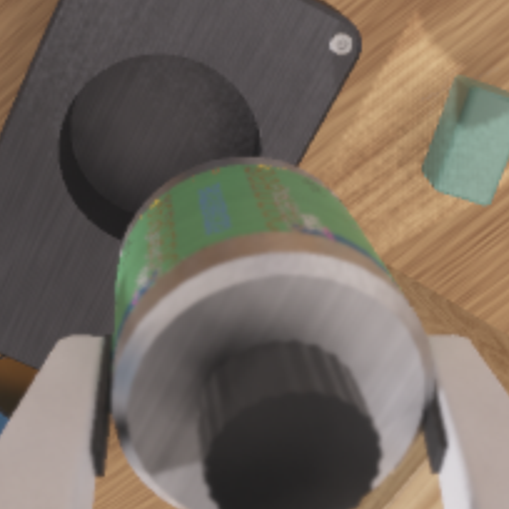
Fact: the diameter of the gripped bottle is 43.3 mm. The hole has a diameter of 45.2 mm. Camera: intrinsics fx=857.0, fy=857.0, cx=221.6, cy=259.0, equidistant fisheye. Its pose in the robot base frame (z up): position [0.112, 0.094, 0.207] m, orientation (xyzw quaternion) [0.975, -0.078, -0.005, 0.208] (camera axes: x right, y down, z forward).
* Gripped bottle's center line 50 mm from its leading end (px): (285,433)
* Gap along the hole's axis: 0.044 m
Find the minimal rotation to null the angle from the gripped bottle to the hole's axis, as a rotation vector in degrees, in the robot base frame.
[0, -4, 0]
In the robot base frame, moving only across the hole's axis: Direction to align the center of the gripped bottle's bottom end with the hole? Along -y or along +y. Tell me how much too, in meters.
+y, 0.010 m
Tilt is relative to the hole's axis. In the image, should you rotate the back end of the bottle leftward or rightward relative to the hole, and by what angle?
Leftward, 4°
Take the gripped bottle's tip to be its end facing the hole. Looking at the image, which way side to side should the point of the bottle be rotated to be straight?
Right
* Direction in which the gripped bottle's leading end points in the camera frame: [-0.09, -0.39, 0.92]
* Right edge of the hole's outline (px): (261,156)
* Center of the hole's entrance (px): (159,154)
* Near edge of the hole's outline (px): (160,54)
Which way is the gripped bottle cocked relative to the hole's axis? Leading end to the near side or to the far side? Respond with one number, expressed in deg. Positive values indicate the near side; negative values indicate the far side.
-1
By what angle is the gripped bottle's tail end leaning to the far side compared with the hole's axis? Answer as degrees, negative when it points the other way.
-1
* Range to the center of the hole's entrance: 19.0 cm
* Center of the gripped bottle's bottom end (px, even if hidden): (240,271)
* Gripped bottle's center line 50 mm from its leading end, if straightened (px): (257,439)
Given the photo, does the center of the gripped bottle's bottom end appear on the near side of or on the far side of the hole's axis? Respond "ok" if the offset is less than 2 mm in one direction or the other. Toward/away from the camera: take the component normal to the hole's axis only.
Far side
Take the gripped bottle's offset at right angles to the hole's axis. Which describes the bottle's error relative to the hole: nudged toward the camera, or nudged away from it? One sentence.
It's nudged away from the camera.
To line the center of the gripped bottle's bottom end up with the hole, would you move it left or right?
Left
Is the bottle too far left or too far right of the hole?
right
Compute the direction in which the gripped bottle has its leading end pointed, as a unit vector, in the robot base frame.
[-0.07, 0.00, -1.00]
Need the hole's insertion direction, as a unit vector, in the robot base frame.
[0.00, 0.00, -1.00]
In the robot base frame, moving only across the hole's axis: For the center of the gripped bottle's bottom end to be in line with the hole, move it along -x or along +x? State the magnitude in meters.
-x, 0.015 m
